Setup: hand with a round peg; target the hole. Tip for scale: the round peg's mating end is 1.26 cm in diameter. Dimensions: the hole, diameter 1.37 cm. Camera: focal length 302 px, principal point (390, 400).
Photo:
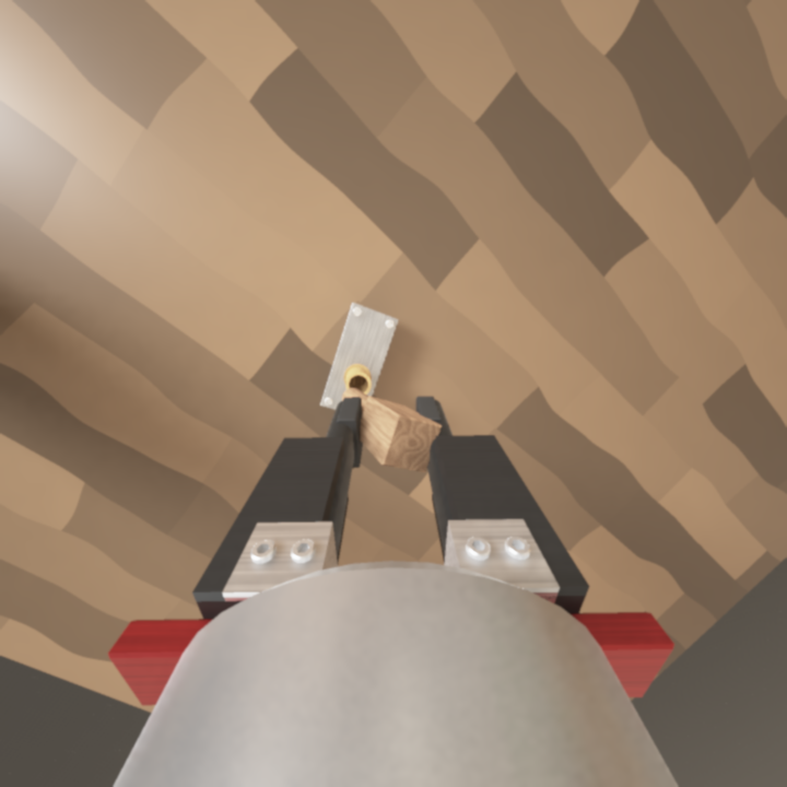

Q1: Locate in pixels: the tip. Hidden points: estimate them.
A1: (352, 398)

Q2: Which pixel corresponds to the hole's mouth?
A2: (358, 384)

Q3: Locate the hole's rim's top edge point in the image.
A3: (358, 375)

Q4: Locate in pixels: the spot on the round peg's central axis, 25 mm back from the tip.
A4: (364, 407)

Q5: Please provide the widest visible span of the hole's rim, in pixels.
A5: 20

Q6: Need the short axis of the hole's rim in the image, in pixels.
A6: 19

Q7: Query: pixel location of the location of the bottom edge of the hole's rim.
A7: (358, 394)

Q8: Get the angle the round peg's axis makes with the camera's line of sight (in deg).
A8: 19

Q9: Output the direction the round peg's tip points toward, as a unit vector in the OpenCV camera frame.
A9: [-0.37, -0.21, 0.90]

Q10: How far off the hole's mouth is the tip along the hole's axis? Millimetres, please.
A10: Unclear from nearly end-on: probably 9 to 31 mm. A look from the side would help.

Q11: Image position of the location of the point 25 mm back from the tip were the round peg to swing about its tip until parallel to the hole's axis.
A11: (352, 408)

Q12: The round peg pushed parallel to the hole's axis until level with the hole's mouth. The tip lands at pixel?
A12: (352, 389)

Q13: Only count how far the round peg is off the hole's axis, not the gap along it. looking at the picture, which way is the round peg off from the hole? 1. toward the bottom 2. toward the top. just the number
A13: 1

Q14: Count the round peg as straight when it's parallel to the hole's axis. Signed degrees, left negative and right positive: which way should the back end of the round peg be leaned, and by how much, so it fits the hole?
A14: -15°

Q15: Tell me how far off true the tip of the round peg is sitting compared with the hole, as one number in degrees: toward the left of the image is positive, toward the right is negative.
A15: 15°
